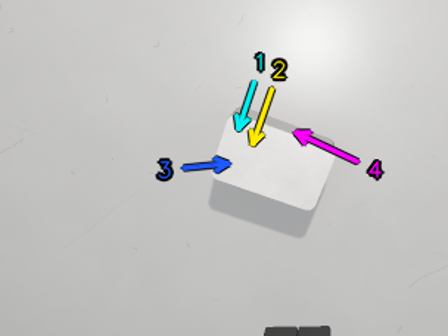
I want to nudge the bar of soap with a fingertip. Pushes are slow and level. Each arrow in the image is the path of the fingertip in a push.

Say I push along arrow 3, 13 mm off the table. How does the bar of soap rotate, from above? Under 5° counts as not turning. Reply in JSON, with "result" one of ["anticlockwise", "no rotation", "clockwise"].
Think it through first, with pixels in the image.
The push goes from (184, 168) to (227, 163).
In the image, it goes mostly right.
The center of mass is at (274, 158).
The push's line passes through the center of mass.
Pushing right, through the center of mass, slides it with almost no turn.
Answer: {"result": "no rotation"}
